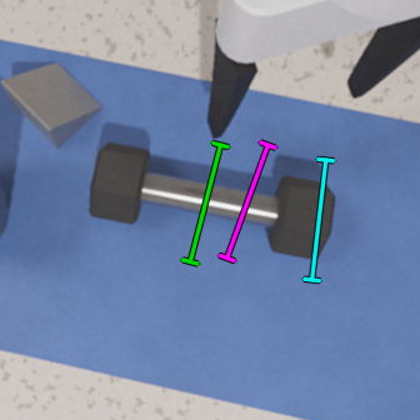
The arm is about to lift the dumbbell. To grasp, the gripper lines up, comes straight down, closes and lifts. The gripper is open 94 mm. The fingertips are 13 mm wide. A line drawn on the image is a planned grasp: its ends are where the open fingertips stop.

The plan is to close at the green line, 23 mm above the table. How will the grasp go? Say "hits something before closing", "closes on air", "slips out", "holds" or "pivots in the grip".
holds
